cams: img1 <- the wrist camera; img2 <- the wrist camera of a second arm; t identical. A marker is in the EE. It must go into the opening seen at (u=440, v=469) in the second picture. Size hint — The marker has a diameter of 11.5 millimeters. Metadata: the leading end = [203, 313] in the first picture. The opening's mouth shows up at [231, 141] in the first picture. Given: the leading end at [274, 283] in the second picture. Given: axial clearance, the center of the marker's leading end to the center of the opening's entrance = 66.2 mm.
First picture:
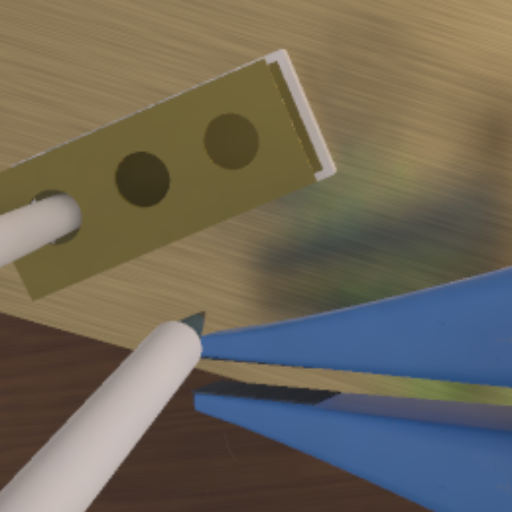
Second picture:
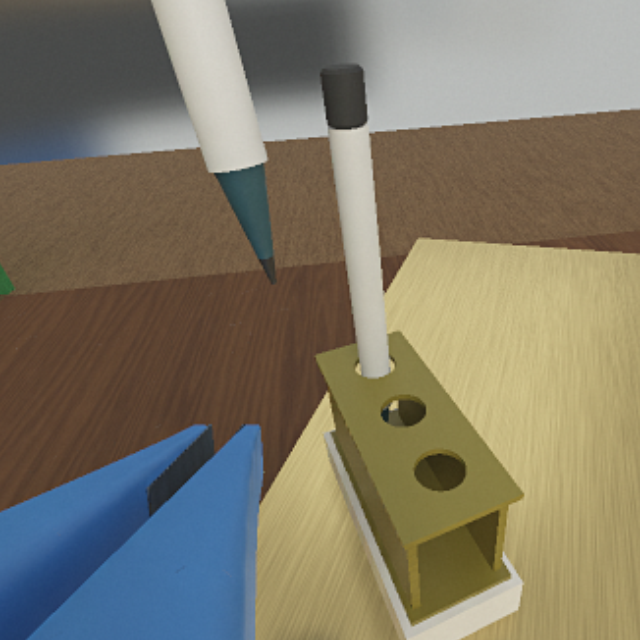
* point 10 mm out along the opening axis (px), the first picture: [226, 143]
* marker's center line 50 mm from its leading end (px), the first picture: [140, 387]
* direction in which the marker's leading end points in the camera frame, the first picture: [0.10, -0.29, 0.95]
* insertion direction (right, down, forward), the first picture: [-0.01, -0.21, 0.98]
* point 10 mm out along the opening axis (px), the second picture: [439, 446]
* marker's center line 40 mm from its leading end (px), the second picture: [212, 79]
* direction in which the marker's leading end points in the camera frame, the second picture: [0.14, 0.85, 0.50]
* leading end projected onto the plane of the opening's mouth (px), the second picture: [320, 475]
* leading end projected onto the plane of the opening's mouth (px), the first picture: [235, 268]
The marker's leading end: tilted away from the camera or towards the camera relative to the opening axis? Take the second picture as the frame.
towards
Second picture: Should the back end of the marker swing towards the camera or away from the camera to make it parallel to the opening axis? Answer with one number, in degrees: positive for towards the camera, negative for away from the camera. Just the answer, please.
6
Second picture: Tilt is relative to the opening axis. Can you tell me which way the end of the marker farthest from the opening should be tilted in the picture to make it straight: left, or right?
Right
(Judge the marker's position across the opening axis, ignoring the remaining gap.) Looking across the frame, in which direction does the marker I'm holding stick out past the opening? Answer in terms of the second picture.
To the left.
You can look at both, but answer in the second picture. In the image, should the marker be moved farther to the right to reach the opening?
Yes
